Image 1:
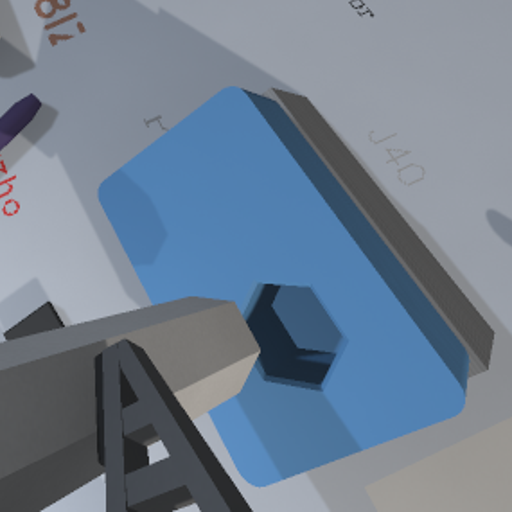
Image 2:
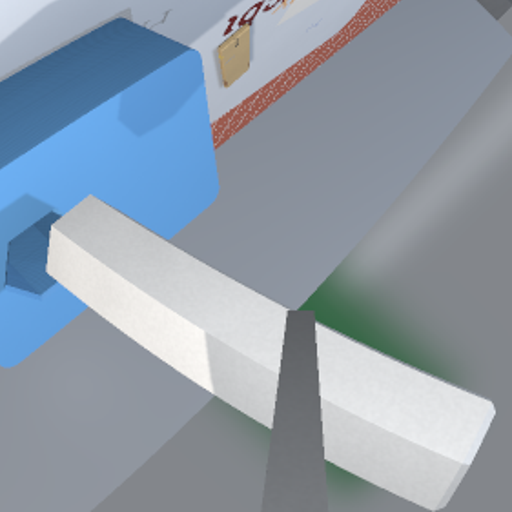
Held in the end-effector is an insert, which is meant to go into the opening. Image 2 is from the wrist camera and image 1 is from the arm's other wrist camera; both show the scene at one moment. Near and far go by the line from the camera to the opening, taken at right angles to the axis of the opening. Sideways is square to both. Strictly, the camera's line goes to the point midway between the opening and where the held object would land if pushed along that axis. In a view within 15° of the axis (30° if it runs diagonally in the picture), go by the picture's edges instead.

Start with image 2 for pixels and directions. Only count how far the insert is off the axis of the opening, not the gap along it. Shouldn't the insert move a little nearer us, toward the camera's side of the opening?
No
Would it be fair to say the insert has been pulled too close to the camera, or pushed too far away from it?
pulled
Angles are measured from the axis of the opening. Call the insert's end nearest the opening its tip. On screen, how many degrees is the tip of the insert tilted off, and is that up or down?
4°, down
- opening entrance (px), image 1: [286, 332]
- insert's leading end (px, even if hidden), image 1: [216, 341]
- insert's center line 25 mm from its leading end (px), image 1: [160, 363]
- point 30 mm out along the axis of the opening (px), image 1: [241, 367]
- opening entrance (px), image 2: [47, 257]
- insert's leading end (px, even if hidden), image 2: [80, 237]
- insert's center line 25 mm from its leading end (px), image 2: [165, 295]
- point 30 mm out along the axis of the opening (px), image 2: [130, 332]
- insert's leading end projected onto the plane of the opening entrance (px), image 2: [50, 211]
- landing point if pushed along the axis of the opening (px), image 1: [234, 330]
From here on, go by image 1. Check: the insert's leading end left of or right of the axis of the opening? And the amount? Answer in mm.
12.6 mm left
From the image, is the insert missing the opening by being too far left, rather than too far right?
Yes
